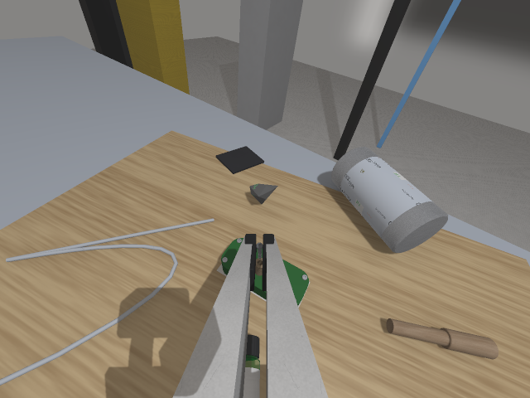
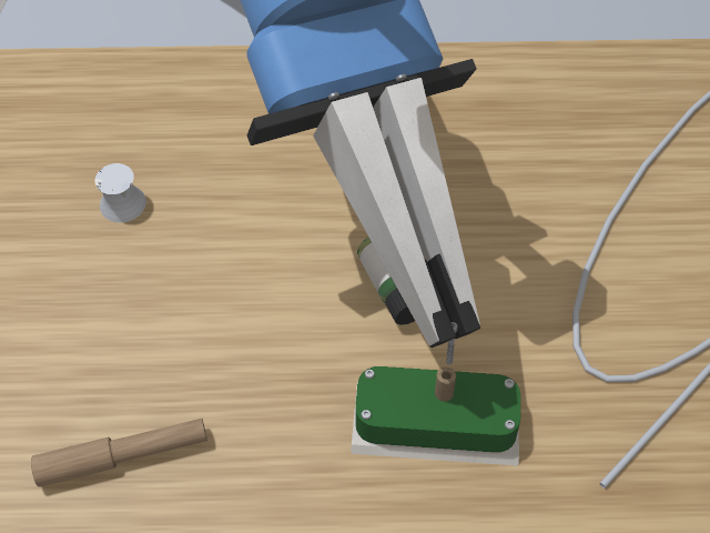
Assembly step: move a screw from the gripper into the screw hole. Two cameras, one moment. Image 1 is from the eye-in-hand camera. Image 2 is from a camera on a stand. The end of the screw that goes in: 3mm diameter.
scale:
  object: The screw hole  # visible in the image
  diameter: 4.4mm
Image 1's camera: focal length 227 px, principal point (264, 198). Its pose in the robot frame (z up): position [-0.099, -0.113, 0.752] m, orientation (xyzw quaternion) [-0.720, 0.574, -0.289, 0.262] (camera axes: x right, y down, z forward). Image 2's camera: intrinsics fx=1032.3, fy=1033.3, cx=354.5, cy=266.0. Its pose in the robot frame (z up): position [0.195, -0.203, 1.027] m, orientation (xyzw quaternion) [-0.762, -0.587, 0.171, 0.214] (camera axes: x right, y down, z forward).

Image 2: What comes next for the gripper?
Swing the screw's back end 8° toward the viewer, pivoting on its tip. Move the screw 0.7 mm to the left and 0.5 mm toward the viewer. Then guide it straight in.

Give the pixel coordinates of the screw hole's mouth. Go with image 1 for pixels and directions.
(260, 262)

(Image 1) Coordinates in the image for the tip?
(259, 257)

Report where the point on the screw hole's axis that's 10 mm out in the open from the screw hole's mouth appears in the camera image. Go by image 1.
(261, 257)

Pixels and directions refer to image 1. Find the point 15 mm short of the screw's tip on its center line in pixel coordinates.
(259, 250)

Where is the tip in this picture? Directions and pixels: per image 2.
(449, 362)

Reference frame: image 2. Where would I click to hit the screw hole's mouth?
(446, 374)

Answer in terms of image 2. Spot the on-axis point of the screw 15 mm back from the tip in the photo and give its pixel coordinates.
(451, 340)

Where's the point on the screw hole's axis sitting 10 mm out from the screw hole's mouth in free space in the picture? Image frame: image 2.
(447, 363)

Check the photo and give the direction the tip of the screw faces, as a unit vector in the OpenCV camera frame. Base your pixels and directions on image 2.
[0.01, 0.72, 0.69]

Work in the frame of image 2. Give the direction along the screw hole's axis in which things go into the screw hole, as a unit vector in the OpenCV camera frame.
[0.00, 0.62, 0.79]

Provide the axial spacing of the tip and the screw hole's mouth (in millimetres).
10.1 mm

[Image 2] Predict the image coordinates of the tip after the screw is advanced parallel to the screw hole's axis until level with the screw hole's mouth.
(448, 374)

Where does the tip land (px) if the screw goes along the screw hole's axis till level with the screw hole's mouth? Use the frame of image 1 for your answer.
(259, 262)

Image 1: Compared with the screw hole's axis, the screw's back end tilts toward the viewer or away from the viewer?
Toward

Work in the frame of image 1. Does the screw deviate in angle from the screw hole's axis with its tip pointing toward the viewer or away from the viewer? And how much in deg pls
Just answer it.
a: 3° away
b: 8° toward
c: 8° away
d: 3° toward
c
